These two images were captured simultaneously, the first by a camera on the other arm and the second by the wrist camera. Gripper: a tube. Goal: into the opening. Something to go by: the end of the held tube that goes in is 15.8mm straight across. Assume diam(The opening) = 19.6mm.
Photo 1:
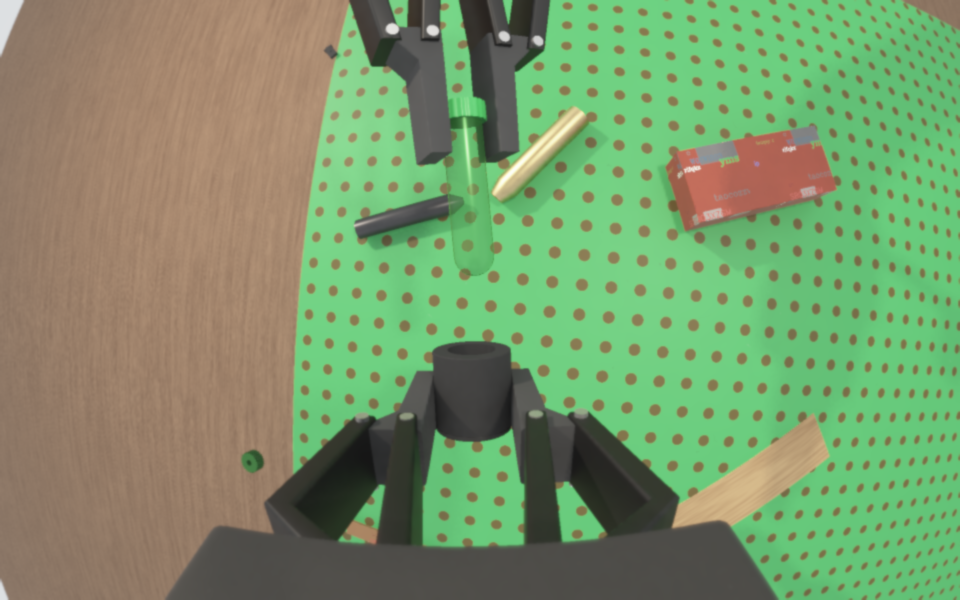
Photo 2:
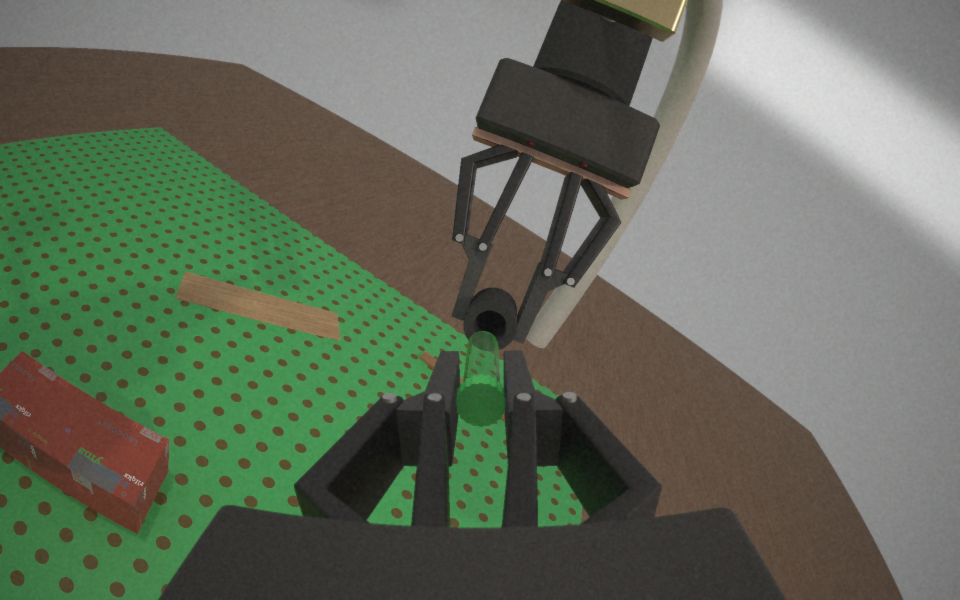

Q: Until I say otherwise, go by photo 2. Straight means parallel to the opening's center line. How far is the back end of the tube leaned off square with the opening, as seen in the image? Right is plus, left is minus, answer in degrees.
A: 4°
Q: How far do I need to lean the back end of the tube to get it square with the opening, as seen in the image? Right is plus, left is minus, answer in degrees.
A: -4°
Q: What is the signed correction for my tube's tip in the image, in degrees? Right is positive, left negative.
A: 4°
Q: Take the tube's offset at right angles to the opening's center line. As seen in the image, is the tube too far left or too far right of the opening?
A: Too far left
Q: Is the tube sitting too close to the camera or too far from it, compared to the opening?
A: Too close
